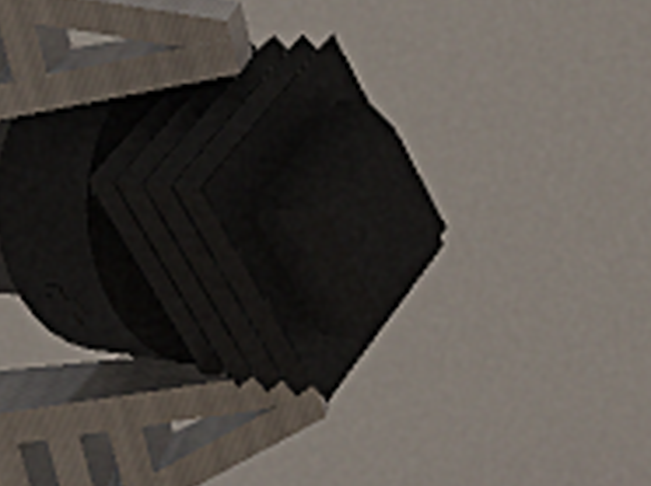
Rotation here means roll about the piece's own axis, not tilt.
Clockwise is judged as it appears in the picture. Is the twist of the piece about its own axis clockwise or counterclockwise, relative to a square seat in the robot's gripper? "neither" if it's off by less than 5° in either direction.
Counterclockwise
